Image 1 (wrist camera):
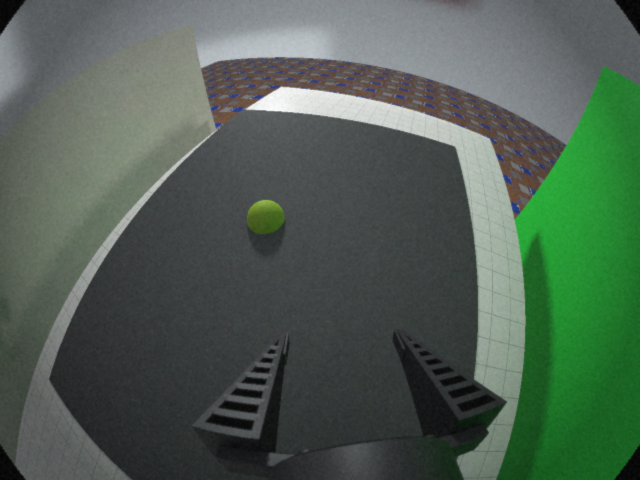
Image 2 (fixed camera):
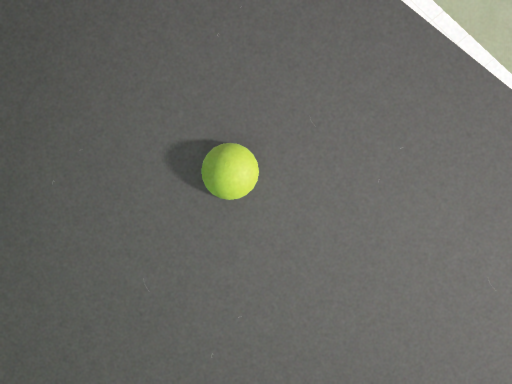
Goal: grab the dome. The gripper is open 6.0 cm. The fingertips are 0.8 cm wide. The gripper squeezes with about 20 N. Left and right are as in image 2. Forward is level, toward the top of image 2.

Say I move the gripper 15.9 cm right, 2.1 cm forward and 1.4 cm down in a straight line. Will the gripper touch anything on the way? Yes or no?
No
